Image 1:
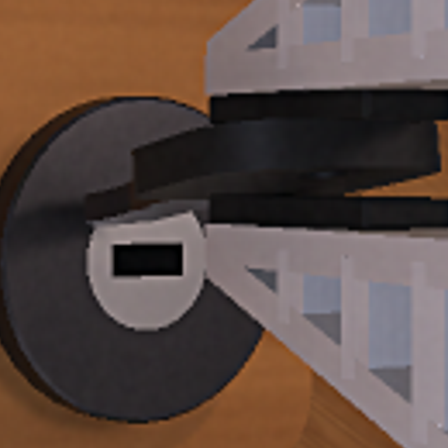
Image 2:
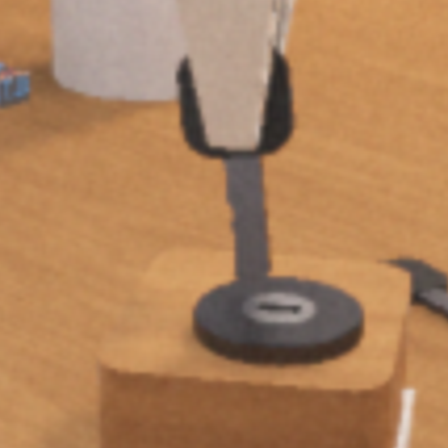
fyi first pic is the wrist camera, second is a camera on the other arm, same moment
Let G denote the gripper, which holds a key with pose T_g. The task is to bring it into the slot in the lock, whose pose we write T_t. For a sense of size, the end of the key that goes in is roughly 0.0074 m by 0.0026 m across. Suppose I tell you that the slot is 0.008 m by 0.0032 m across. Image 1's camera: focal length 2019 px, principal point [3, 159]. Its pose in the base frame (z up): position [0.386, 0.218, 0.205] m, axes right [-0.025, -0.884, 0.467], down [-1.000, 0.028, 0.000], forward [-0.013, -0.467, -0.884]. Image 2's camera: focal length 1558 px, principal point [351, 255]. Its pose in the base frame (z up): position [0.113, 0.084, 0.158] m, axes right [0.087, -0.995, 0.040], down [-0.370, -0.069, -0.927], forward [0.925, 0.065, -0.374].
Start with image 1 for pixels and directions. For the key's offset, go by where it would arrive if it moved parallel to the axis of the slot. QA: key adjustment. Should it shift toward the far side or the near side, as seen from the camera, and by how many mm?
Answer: Far side, 6.1 mm
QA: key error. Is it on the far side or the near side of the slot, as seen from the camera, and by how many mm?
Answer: Near side, 6.1 mm
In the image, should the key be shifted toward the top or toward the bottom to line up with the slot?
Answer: Toward the bottom
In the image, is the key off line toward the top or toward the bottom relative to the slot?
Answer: Toward the top
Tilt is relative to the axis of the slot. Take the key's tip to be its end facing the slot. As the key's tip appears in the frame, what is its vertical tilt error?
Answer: Tip tilted down
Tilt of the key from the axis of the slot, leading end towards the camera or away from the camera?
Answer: Away
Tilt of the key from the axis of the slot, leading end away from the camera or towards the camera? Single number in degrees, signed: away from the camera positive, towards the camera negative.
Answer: 8
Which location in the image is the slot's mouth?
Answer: [147, 259]
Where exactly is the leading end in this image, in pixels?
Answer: [104, 211]
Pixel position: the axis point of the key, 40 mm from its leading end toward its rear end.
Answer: [312, 153]
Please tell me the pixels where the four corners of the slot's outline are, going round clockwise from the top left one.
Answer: [112, 244], [182, 242], [183, 275], [112, 277]
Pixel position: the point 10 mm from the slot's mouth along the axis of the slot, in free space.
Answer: [205, 264]
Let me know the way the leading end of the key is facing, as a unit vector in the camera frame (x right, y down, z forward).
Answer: [-0.35, 0.13, 0.93]
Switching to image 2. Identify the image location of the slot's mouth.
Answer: [279, 308]
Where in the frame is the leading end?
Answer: [252, 288]
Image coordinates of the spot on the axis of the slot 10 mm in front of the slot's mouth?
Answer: [280, 258]
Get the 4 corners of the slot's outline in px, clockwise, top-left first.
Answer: [259, 303], [301, 306], [299, 313], [256, 310]
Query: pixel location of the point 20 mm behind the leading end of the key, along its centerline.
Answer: [243, 183]
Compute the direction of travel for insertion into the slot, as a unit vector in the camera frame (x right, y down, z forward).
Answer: [-0.04, 0.93, 0.37]
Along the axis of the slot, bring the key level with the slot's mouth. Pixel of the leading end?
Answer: [252, 295]
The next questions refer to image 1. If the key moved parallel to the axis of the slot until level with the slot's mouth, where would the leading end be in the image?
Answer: [95, 211]
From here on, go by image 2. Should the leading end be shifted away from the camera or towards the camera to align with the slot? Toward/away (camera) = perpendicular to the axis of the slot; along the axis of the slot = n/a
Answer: Towards
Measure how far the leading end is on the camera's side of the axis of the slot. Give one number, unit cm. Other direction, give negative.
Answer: -0.56
